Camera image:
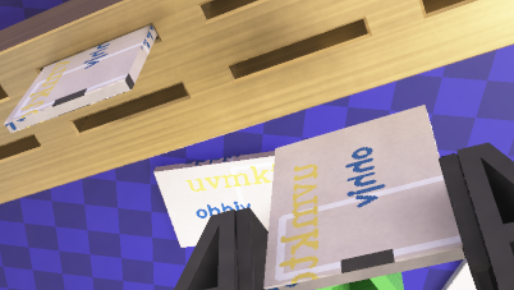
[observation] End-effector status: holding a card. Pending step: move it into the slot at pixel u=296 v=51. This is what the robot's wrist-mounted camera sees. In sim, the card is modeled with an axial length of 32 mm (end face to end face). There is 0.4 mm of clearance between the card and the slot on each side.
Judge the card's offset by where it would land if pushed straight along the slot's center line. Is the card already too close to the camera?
No
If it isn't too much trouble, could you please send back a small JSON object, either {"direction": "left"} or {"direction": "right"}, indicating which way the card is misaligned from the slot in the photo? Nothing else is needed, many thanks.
{"direction": "right"}
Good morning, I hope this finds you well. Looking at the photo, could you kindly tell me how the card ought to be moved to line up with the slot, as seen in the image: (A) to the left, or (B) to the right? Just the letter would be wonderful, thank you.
A
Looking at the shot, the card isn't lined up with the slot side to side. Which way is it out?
Right
